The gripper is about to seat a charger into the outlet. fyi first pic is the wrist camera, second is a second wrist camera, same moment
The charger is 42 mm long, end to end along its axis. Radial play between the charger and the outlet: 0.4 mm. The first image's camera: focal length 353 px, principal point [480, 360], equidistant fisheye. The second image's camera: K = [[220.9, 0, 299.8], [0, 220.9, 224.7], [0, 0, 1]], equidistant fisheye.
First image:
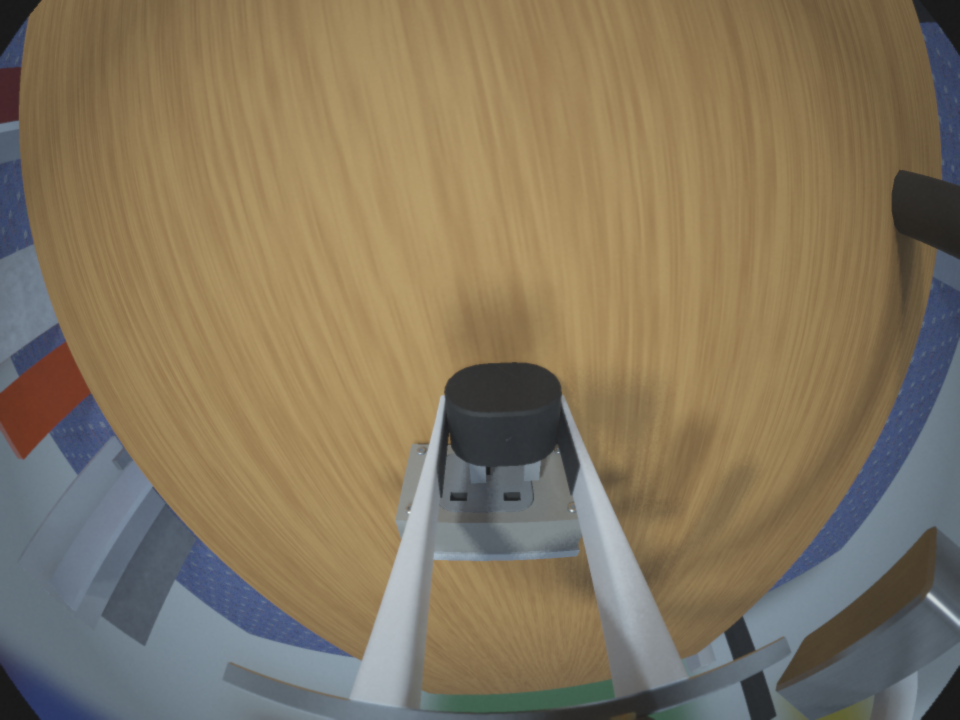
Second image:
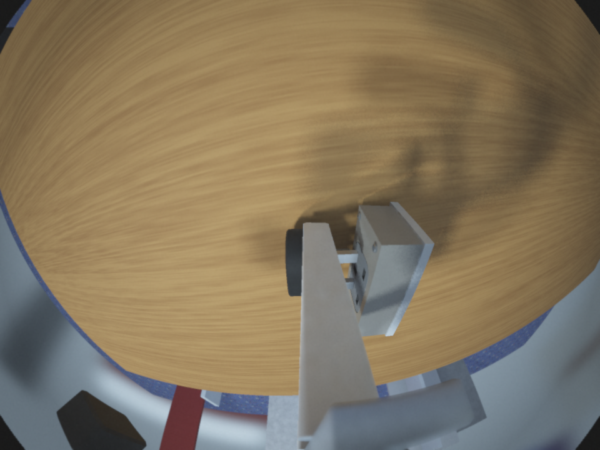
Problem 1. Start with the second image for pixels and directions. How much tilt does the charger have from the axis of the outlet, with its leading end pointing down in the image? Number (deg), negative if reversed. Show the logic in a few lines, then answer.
Leading end at [352, 260]
30 mm back along its center line: [306, 262]
If it were straight, that would be at [306, 261]
The difference has a component of 1.7 px down in the image
At about 1.57 px/mm, that's 1.7 / 1.57 = 1.1 mm
Its tail end leans asin(1.1 / 30) = 2° that way, so its leading end points up in the image
Final answer: -2
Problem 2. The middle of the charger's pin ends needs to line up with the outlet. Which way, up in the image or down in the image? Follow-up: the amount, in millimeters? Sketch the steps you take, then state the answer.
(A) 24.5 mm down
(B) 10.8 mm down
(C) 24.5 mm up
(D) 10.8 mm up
Leading end at [352, 260], outlet at [357, 277]
Gap along the axis ≈ 3.2 mm
Pushed straight in, it lands at [357, 260]
Its miss has a component of 16.6 px up in the image
Scale that way ≈ 1.54 px/mm
Offset = 16.6 / 1.54 = 10.8 mm
Final answer: B
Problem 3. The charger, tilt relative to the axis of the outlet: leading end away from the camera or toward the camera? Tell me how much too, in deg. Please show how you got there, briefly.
If it were straight, the charger would be seen about 76° from end-on
It's seen about 78° from end-on
Its tail end leans 78 - 76 = 2° away from the camera, so its leading end points toward the camera
Final answer: toward, 2°
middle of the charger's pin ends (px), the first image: [503, 463]
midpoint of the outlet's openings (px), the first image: [485, 480]
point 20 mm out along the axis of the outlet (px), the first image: [485, 446]
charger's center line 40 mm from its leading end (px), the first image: [502, 388]
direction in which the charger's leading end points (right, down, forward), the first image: [0.05, 0.87, 0.48]
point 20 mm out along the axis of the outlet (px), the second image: [326, 278]
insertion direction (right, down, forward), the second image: [1.00, 0.01, 0.01]
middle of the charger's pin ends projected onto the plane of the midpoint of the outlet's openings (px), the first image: [503, 468]
